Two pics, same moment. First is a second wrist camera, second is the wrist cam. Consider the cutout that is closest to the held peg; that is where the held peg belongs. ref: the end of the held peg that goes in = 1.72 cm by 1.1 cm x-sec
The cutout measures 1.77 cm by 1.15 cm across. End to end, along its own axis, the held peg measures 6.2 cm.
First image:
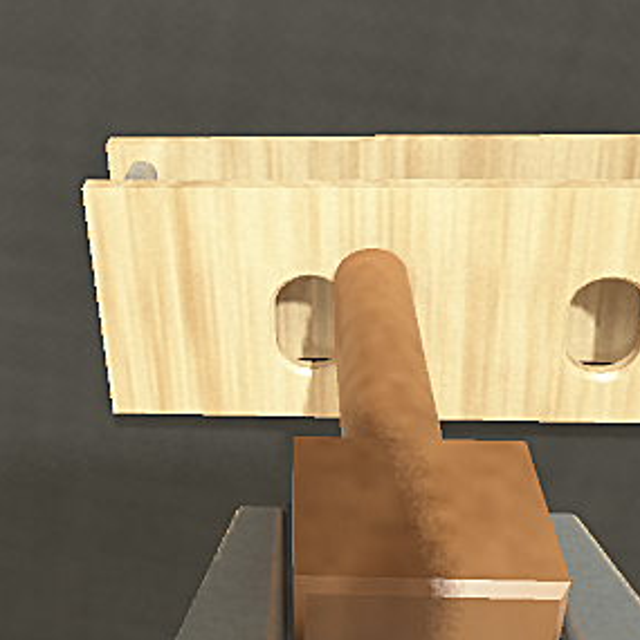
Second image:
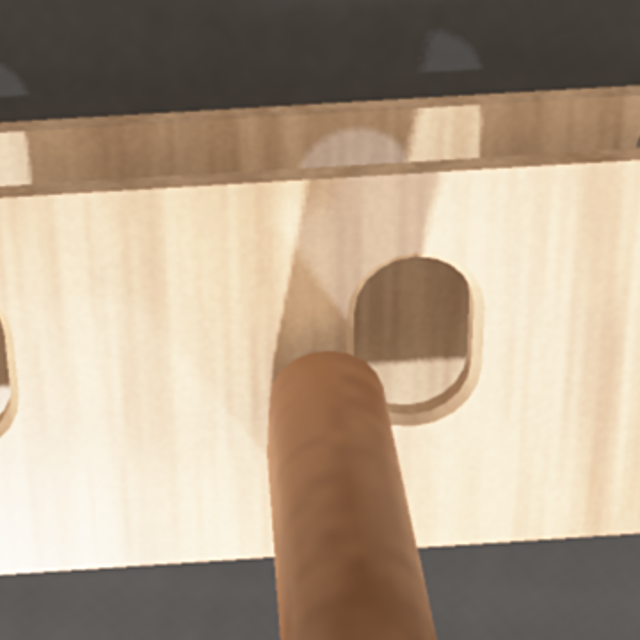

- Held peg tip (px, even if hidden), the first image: (369, 295)
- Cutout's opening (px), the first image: (311, 327)
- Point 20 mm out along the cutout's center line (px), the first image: (306, 414)
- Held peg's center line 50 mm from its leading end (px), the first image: (408, 574)
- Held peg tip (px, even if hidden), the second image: (324, 424)
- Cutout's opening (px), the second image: (415, 342)
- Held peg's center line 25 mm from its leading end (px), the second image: (349, 599)
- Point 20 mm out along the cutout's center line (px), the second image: (462, 466)
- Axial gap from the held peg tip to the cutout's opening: 2.0 mm
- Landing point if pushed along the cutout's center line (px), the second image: (321, 412)
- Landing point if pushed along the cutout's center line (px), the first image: (369, 287)
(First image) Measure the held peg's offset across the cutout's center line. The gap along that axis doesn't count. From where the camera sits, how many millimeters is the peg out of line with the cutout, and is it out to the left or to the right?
8.8 mm, to the right
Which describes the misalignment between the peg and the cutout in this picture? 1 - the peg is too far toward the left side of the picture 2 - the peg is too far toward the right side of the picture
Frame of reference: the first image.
2
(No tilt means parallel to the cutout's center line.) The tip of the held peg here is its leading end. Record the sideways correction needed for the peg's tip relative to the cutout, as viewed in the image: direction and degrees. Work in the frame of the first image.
Right, 4°
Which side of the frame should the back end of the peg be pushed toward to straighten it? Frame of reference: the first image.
Left
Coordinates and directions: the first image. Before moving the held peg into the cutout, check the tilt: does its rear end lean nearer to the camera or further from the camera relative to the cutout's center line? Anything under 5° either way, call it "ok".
ok
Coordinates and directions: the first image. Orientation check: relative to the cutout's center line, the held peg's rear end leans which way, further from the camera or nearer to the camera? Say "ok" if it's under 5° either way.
ok
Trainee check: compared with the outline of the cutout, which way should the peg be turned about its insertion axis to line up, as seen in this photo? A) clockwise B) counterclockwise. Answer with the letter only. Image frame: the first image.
B
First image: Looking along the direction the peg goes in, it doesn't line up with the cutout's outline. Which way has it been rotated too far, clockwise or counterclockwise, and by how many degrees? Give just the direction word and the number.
clockwise 3
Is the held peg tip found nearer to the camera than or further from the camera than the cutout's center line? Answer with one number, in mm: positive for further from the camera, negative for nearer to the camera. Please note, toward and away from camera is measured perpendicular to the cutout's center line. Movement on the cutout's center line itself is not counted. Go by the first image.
-7.7
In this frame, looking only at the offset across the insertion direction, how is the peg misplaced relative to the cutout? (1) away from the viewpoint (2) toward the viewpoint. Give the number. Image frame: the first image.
2
